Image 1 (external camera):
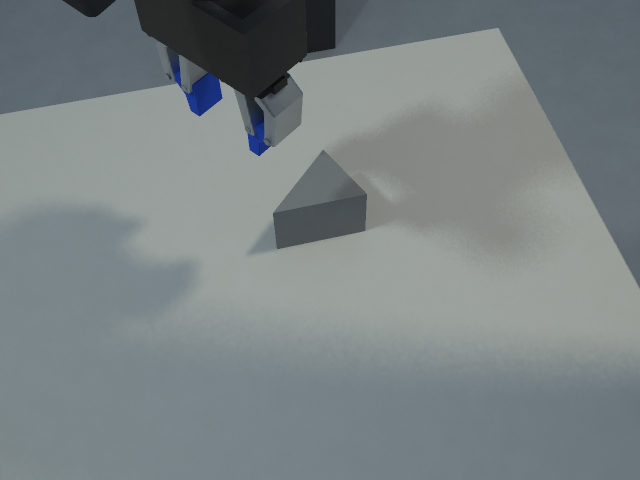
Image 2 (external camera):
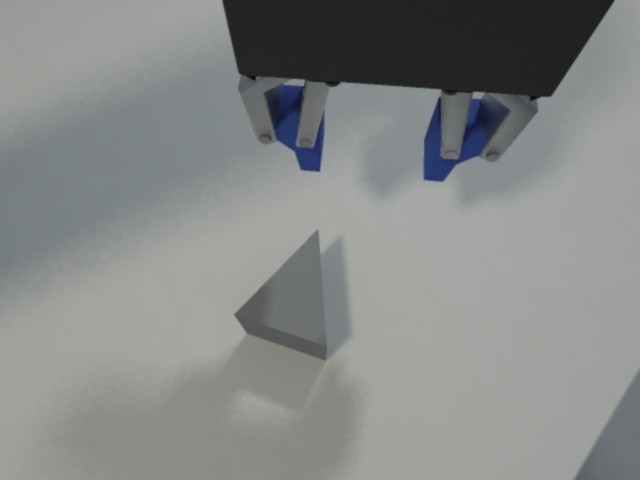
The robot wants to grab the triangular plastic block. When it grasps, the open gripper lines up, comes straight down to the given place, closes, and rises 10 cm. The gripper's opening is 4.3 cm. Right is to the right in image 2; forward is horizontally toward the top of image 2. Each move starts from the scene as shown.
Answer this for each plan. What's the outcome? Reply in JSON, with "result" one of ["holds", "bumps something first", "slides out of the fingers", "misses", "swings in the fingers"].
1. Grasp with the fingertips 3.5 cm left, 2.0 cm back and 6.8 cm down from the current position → {"result": "misses"}
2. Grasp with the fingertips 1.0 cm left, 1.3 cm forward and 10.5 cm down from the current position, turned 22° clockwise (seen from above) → {"result": "misses"}
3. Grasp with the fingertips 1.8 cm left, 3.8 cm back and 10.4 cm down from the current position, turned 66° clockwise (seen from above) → {"result": "bumps something first"}
